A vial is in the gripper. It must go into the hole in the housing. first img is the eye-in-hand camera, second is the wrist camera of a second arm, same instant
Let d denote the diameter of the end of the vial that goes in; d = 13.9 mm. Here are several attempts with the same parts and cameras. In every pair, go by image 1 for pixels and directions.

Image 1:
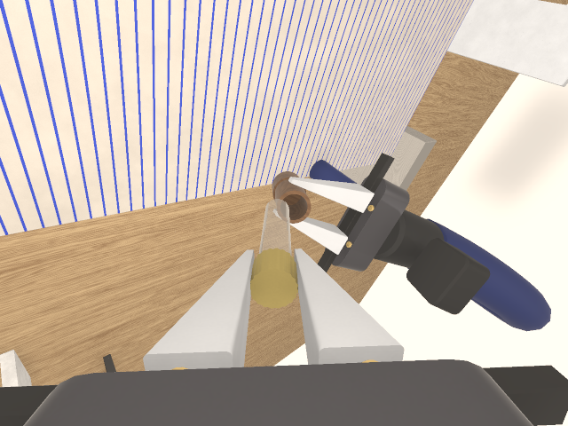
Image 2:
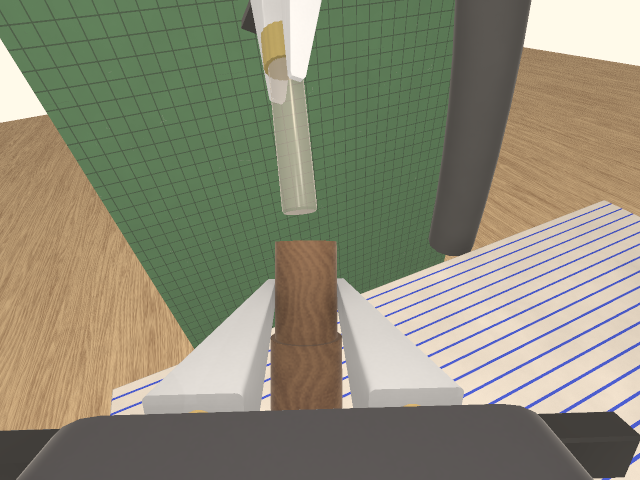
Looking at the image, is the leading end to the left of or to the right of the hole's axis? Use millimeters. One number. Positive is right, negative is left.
-10
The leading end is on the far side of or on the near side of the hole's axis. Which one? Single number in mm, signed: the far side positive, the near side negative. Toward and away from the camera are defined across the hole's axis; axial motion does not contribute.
-5
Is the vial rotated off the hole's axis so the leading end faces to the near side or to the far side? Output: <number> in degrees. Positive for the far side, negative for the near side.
-4
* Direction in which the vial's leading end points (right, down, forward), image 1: [0.00, -0.40, 0.92]
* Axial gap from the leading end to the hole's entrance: 12 mm

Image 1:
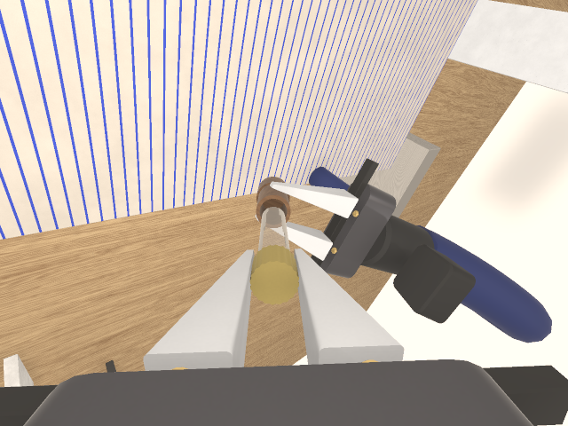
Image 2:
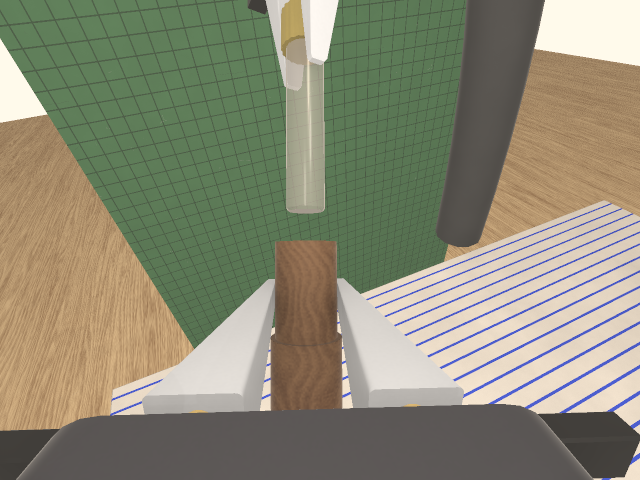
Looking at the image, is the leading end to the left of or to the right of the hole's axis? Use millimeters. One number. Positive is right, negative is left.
0
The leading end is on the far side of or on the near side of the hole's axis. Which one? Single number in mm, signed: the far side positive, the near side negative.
0
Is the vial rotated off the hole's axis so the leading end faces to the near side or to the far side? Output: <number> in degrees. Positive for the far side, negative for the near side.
0
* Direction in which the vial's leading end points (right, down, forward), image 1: [-0.04, -0.30, 0.95]
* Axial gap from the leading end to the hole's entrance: 11 mm

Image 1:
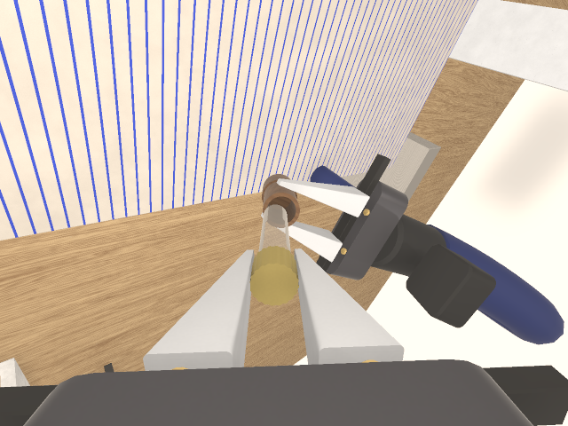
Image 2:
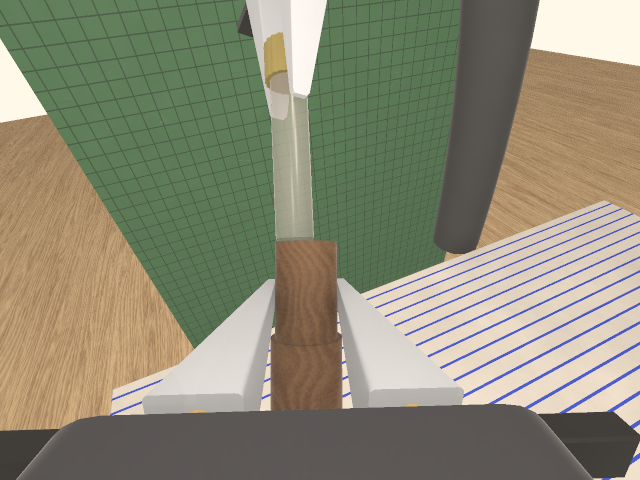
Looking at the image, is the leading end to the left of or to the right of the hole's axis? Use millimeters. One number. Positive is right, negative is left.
-4
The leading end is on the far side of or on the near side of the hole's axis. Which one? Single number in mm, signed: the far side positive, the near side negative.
2
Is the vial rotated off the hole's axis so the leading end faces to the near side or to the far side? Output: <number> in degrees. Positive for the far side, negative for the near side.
-2
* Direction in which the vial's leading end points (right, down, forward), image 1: [-0.02, -0.33, 0.94]
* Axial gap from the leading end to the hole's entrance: 0 mm
